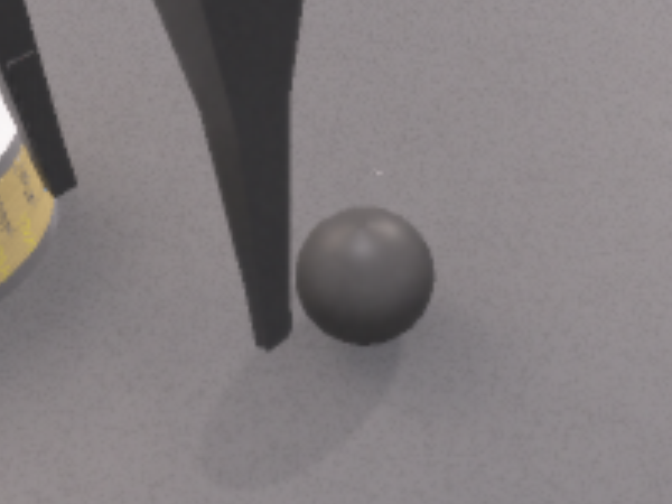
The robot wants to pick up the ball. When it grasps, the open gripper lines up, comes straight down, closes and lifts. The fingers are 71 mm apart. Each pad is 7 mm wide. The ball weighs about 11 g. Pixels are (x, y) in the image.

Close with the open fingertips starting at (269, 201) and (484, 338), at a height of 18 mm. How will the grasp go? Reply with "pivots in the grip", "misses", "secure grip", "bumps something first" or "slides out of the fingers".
secure grip
